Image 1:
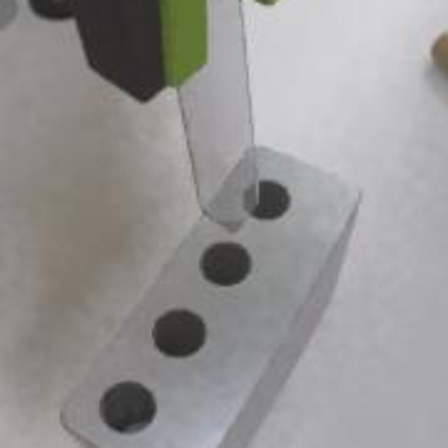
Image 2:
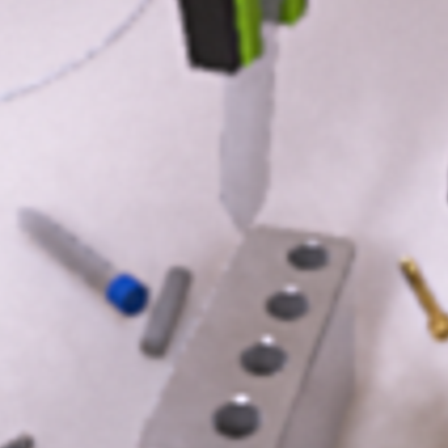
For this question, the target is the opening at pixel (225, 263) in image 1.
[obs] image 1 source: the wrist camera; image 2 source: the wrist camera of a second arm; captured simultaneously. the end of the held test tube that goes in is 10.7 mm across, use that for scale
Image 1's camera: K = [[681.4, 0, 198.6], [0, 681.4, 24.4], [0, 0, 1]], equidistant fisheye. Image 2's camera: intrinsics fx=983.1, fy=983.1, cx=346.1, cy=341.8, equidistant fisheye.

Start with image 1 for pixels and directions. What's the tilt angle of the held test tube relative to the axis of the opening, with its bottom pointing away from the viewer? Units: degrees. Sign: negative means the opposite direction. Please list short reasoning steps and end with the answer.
If it were straight, the held test tube would be seen about 31° from end-on
It's seen about 34° from end-on
Its upper end leans 34 - 31 = 3° away from the viewer, so its bottom points toward the viewer
Answer: -3
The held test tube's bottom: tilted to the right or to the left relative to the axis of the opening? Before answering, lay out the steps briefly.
Bottom at (232, 227)
30 mm back along its center line: (217, 117)
If it were straight, that would be at (233, 125)
The difference has a component of 16.3 px to the left
At about 6.61 px/mm, that's 16.3 / 6.61 = 2.5 mm
Its upper end leans asin(2.5 / 30) = 5° that way, so its bottom points to the right
Answer: right
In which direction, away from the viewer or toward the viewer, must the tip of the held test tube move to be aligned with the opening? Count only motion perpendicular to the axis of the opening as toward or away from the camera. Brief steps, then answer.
Image 1: bottom at (232, 227), opening at (225, 263)
Image 2: bottom at (241, 227), opening at (263, 358)
Let g be the gap along the axis, d the offset away from image 1's camera, and s the offset to the right in image 1
s ≈ 1.5 mm
In image 1 it looks 6.6 mm out along the axis: 0.47 g + 0.88 d - 0.01 s = 6.6
In image 2 it looks 30.4 mm out along the axis: 0.71 g - 0.7 d - 0.11 s = 30.4
Solving: g = 33.1 mm, d = -10.1 mm
Answer: away
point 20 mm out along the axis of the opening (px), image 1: (225, 218)
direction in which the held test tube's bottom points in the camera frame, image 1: [0.11, 0.78, 0.62]
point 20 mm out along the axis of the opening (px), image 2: (259, 297)
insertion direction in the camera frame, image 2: [-0.01, 0.72, 0.70]
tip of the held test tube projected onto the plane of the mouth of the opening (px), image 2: (250, 332)
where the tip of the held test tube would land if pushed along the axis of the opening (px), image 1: (231, 301)
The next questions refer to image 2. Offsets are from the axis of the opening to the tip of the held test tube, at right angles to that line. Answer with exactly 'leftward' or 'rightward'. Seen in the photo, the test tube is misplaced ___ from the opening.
leftward
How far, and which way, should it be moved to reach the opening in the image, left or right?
2.9 mm right
